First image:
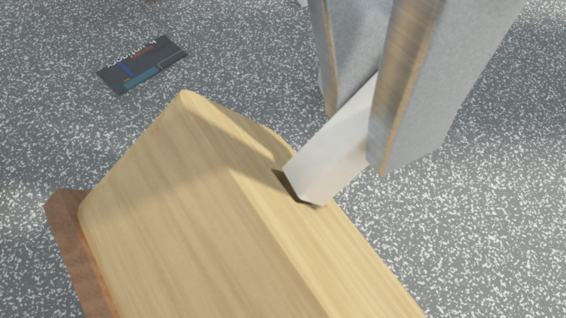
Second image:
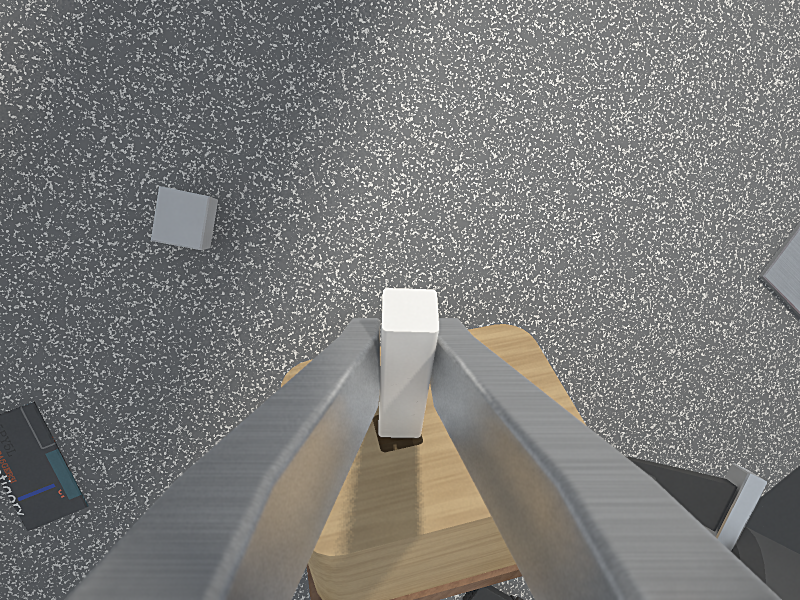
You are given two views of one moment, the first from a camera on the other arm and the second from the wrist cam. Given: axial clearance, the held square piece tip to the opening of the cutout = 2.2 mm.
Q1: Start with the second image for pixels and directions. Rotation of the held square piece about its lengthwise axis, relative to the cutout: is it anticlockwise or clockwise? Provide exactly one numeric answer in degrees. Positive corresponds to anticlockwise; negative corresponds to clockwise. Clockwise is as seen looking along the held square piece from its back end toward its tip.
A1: -14
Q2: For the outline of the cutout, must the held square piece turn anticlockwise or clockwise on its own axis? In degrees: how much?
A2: Anticlockwise, 14 degrees
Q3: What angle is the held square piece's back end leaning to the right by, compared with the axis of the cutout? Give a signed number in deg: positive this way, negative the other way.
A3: 2
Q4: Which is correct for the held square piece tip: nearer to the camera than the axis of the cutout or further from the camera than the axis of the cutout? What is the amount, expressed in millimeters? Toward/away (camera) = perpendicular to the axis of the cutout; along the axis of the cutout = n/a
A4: Further, 3.1 mm
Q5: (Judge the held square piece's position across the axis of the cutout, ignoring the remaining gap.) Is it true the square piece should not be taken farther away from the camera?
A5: Yes
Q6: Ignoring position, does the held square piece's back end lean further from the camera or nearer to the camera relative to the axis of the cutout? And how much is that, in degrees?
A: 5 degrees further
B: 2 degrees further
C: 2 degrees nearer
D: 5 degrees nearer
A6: D
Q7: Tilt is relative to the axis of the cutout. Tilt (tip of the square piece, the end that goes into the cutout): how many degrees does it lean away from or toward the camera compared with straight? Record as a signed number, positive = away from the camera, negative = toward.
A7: 5°
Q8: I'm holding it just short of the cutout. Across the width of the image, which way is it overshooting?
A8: To the right.
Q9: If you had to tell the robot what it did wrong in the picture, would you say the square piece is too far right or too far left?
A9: I'd say it's too far right.
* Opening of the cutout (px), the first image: [291, 187]
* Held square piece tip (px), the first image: [302, 186]
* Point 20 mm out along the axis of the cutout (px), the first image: [337, 144]
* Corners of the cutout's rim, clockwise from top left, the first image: [269, 167], [288, 173], [313, 205], [295, 202]
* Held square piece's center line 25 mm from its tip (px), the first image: [358, 133]
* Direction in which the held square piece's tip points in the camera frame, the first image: [-0.66, 0.67, 0.33]
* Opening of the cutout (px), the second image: [397, 429]
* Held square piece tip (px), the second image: [399, 417]
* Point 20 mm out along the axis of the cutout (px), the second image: [397, 393]
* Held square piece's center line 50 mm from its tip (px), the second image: [408, 325]
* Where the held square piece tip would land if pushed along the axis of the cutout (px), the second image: [399, 421]
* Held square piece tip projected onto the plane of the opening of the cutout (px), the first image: [298, 191]
